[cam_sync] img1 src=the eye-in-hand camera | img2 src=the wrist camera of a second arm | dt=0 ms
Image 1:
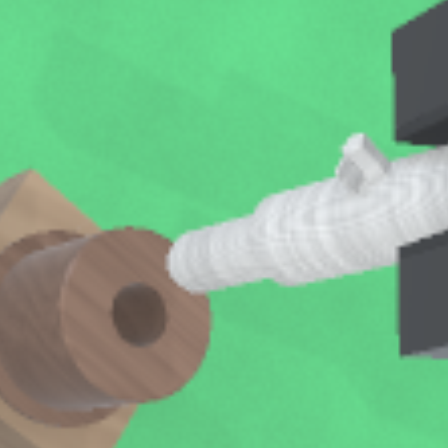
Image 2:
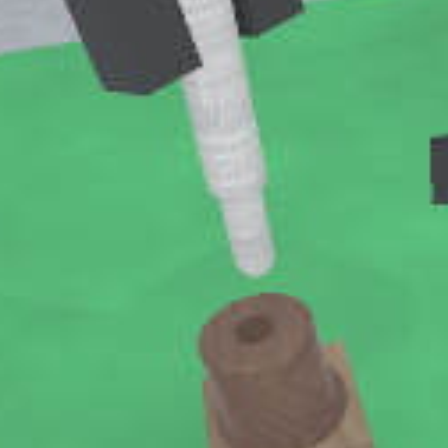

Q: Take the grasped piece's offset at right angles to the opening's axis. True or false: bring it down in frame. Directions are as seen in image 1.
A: True
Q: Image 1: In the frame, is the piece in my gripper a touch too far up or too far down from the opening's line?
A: up
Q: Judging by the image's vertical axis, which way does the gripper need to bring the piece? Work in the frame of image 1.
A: Down
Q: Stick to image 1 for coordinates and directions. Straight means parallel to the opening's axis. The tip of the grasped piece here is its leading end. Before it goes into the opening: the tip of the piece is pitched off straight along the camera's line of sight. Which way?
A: Toward the lens
